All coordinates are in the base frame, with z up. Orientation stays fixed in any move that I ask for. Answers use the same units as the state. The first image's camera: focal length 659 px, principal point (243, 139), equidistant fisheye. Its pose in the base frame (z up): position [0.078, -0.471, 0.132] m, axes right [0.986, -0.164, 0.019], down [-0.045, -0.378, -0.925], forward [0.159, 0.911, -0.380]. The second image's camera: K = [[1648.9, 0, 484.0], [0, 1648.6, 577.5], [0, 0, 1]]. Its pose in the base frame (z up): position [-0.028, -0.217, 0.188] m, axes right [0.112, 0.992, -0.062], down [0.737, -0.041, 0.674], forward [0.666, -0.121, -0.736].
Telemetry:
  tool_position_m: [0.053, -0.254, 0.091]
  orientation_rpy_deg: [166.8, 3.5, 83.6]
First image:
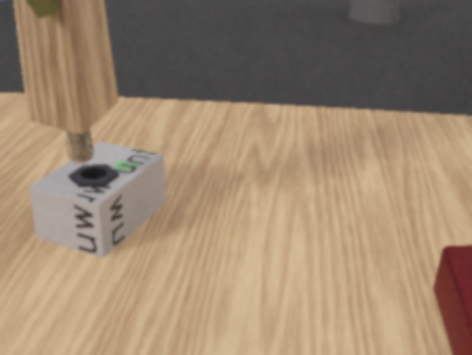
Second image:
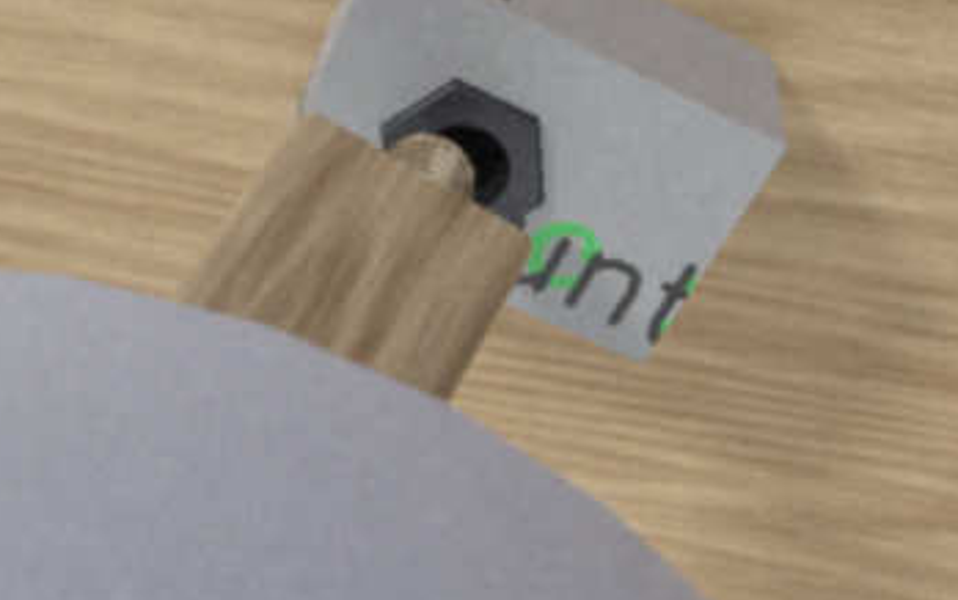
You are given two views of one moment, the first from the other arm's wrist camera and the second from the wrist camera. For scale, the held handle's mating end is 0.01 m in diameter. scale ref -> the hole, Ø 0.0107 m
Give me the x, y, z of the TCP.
[0.053, -0.254, 0.091]
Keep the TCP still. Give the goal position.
[0.053, -0.254, 0.091]
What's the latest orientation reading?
[166.8, 3.5, 83.6]
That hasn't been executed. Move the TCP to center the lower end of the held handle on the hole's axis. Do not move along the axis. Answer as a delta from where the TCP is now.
[0.004, 0.002, 0.000]
